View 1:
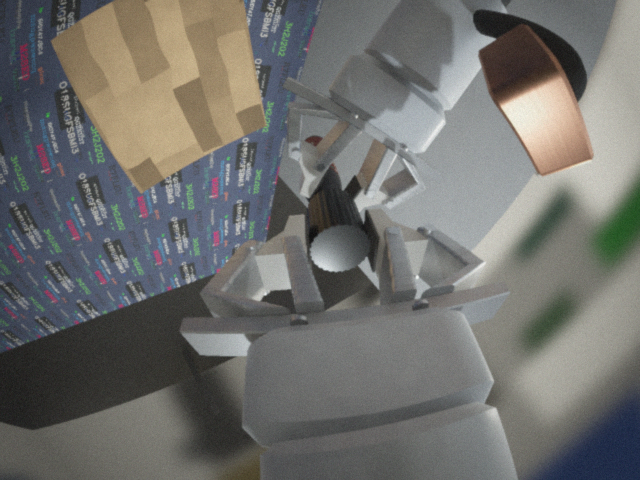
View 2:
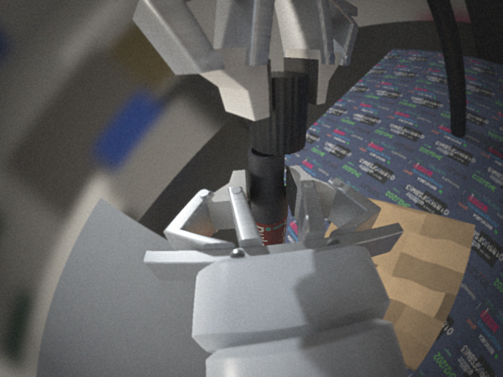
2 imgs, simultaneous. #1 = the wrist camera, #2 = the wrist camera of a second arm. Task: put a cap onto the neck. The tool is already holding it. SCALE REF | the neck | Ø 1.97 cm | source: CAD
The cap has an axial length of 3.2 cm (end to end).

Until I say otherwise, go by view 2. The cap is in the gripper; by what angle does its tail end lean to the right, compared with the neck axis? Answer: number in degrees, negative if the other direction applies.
-0.1
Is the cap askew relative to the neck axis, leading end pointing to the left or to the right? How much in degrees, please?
Right, 0.1 deg
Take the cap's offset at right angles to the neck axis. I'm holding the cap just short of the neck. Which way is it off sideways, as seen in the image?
Right.
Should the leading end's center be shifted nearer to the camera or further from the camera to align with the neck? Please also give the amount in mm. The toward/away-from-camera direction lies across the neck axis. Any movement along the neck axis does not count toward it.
Further, 8.6 mm
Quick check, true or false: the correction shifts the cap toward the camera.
False
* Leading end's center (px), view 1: (331, 210)
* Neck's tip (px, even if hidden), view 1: (328, 217)
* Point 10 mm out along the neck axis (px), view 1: (329, 228)
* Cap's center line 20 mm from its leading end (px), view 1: (337, 233)
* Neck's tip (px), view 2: (266, 149)
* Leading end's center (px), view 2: (277, 142)
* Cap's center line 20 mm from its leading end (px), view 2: (277, 100)
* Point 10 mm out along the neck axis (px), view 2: (266, 132)
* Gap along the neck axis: 8.4 mm
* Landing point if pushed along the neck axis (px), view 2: (277, 157)
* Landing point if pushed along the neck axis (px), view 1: (330, 202)
